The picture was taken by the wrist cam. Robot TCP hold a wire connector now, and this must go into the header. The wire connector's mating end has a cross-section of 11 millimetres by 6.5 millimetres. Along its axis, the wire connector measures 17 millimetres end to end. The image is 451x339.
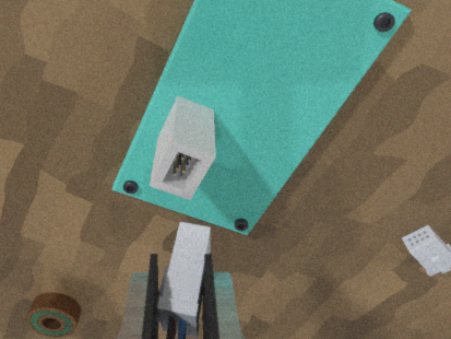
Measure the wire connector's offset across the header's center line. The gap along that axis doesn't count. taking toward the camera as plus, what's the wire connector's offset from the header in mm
-1.4 mm
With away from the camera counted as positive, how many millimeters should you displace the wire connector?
-1.4 mm
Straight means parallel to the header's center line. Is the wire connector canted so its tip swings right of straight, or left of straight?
Right
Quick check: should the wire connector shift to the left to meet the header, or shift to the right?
It should shift to the left.
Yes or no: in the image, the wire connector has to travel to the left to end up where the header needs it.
Yes
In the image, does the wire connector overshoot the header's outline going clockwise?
No.
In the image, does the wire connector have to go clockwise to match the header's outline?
Yes.
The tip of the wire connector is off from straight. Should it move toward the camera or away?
away
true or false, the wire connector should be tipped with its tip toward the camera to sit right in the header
false
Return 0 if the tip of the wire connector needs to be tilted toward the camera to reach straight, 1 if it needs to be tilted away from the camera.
1
